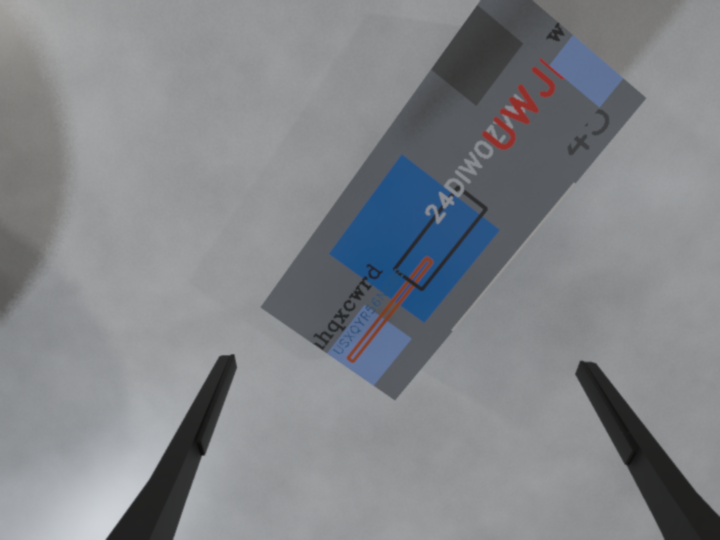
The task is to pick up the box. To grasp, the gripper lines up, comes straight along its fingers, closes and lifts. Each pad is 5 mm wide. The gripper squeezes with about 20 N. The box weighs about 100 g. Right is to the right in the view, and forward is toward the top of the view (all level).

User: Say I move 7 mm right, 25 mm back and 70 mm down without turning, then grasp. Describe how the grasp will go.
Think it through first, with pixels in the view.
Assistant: Open fingertips: (307, 348) and (508, 352)
Their height above the table: 29 mm
Way in: clear.
The fingers overlap it by 21 mm from their tips.
They meet a corner or a slope.
That's too steep for friction to hold.
Answer: It slips out as the fingers close.

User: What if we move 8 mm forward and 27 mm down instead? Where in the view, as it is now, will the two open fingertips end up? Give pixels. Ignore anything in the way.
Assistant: (260, 298) and (536, 302)

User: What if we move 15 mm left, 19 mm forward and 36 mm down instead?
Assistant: (220, 258) and (483, 262)

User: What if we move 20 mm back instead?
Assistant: (240, 432) and (568, 439)

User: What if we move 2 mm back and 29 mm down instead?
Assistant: (264, 329) and (532, 334)
